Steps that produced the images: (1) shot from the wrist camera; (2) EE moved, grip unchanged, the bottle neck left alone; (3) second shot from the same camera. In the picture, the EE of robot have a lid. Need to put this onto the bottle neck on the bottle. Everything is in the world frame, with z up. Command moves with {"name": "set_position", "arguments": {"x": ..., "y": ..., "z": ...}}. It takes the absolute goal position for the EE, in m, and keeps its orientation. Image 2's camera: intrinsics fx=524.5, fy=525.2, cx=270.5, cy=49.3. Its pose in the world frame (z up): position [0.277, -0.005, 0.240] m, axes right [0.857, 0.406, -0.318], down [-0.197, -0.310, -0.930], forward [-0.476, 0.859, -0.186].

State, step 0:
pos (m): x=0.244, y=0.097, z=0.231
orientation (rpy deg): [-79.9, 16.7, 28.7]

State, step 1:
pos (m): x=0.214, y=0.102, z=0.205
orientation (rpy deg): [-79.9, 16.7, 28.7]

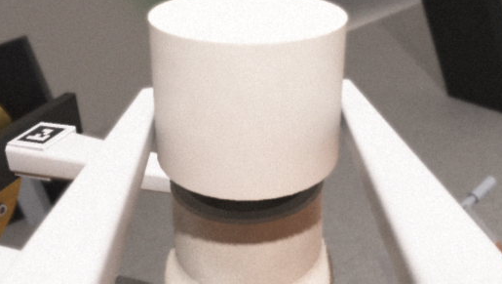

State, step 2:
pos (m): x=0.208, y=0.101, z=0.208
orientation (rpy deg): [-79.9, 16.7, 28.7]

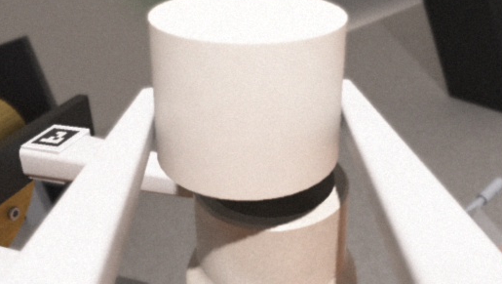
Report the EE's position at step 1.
x=0.214, y=0.102, z=0.205
